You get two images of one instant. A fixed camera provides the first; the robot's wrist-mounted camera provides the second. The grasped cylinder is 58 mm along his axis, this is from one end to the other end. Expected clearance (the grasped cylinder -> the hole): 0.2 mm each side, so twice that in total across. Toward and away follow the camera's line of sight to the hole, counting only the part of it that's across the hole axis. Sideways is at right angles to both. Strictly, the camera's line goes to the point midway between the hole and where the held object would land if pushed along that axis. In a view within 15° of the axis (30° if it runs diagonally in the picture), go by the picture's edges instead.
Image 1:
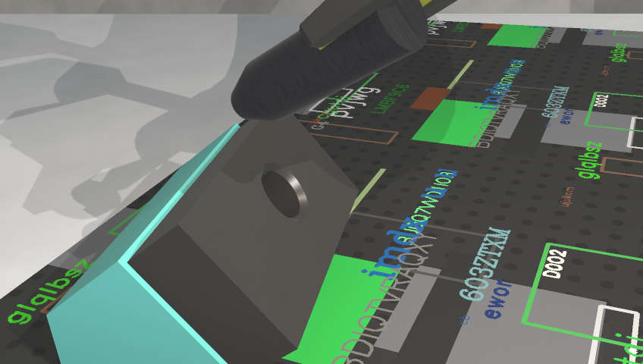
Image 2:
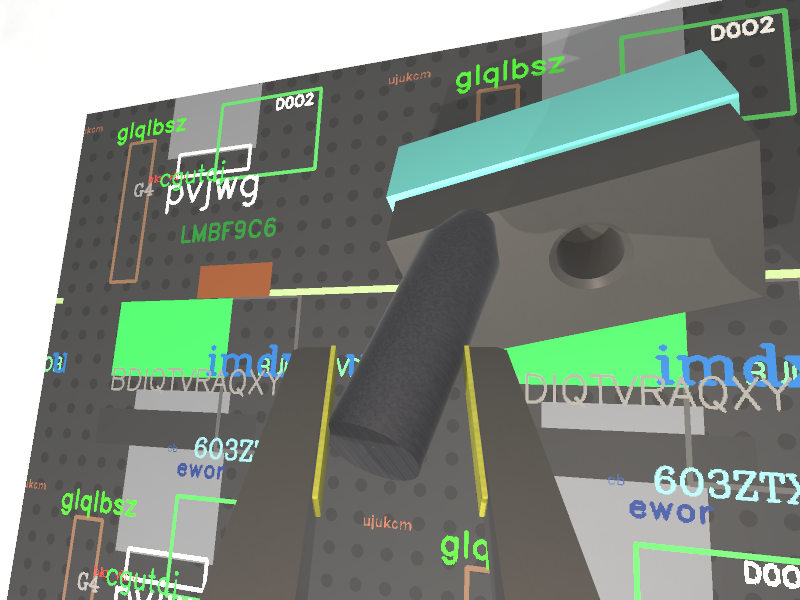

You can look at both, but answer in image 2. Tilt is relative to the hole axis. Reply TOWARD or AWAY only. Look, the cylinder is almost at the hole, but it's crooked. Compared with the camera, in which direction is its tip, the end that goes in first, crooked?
TOWARD
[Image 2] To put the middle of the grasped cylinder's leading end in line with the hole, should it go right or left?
right
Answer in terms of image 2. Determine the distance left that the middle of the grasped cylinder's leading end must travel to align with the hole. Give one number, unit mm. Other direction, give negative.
-26.5
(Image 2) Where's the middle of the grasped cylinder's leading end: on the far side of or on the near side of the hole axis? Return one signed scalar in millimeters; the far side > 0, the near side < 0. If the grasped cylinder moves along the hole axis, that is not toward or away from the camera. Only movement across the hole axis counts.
-28.8
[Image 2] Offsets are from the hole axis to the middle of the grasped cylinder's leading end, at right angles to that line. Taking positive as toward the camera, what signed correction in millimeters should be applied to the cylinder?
-28.8 mm
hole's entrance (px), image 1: (285, 191)
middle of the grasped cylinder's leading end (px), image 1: (245, 103)
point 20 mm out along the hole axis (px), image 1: (330, 159)
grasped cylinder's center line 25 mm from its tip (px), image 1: (304, 69)
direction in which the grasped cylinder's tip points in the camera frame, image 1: [-0.67, 0.26, 0.70]
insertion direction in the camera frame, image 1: [-0.73, 0.50, 0.46]
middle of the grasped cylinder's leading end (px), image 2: (474, 226)
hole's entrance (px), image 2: (590, 256)
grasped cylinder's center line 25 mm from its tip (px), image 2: (436, 308)
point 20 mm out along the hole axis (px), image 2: (601, 303)
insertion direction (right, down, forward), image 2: [0.11, -0.63, 0.77]
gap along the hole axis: 22.8 mm
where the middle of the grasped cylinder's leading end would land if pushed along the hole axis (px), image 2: (475, 177)
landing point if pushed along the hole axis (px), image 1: (191, 146)
